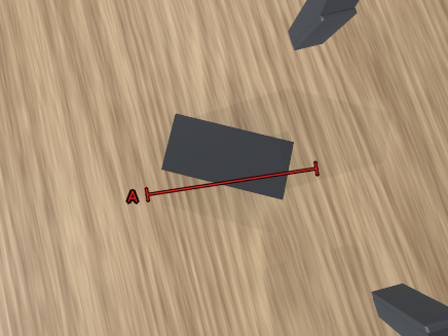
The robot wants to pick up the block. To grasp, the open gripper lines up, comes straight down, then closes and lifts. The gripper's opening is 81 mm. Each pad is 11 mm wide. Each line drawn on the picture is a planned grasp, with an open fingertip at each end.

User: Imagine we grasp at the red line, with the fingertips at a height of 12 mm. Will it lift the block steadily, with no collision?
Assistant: No.
